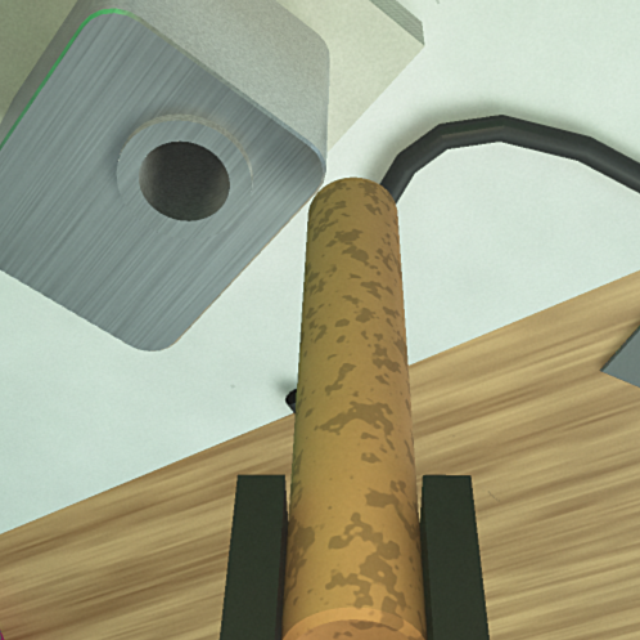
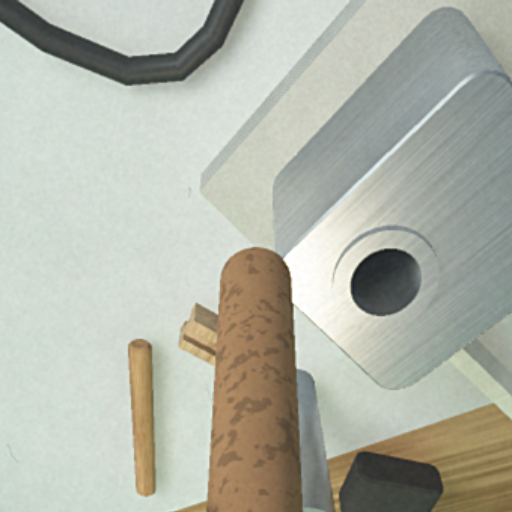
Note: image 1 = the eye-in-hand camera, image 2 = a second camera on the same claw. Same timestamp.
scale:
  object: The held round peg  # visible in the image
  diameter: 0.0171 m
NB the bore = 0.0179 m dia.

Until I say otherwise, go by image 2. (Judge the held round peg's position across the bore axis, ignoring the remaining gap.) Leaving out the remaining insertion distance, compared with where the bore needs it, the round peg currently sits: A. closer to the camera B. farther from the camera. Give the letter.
A
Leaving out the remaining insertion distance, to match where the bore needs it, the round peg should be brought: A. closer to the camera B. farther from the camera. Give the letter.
B
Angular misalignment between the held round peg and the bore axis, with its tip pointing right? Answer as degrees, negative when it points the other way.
1
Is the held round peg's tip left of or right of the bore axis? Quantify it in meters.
left, 0.0311 m
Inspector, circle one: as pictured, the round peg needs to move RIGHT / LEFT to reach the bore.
Right
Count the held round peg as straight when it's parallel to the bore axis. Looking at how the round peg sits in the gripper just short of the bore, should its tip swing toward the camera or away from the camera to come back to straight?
Its tip should swing 3° away from the camera.
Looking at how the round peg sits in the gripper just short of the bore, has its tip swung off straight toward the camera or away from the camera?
Its tip has swung 3° toward the camera.
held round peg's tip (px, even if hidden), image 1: [352, 215]
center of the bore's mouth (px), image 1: [184, 182]
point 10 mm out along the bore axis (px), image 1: [178, 210]
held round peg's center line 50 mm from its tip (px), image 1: [353, 378]
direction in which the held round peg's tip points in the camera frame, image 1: [0.04, -0.62, 0.78]
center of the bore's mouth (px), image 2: [385, 283]
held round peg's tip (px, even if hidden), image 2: [256, 279]
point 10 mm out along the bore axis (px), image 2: [390, 304]
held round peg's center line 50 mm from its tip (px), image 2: [255, 420]
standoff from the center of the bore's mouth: 0.0080 m
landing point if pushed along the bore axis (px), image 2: [256, 263]
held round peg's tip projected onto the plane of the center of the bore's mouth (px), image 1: [352, 193]
